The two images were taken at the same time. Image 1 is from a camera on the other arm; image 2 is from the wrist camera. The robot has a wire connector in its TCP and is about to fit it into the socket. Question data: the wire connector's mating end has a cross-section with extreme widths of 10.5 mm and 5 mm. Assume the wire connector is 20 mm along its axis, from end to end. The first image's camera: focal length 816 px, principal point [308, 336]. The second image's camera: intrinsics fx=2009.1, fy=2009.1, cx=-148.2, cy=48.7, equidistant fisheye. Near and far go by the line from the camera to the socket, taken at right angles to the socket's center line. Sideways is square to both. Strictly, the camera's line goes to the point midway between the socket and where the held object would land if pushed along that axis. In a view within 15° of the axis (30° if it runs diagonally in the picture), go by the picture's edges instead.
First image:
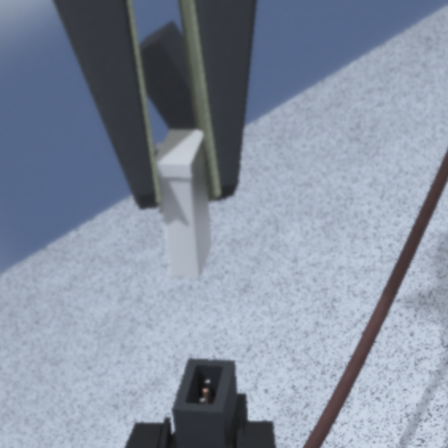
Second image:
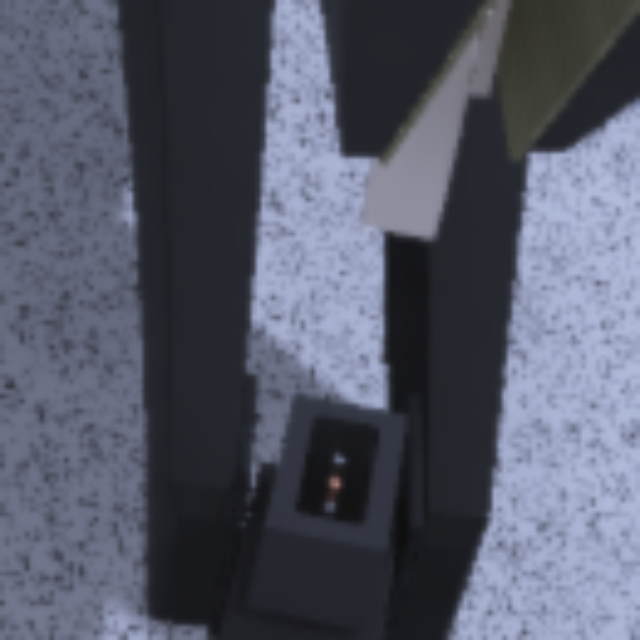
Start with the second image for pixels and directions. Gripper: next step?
It's lined up and straight, so push it straight in.
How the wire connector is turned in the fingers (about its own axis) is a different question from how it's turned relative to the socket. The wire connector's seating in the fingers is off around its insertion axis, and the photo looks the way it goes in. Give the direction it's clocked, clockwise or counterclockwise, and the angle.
clockwise, 19.3°
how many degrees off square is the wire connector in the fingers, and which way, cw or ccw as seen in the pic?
19.3° cw
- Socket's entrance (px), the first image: [204, 384]
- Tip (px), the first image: [191, 260]
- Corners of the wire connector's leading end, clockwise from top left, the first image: [183, 243], [212, 244], [201, 279], [169, 277]
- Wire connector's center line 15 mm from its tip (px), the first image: [183, 176]
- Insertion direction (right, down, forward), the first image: [0.00, 0.80, 0.60]
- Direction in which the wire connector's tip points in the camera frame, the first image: [0.00, 0.80, 0.61]
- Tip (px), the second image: [403, 188]
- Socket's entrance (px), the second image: [338, 468]
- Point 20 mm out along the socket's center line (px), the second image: [387, 261]
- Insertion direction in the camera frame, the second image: [-0.01, 0.83, 0.56]
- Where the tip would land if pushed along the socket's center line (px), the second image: [339, 469]
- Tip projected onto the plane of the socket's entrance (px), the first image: [204, 384]
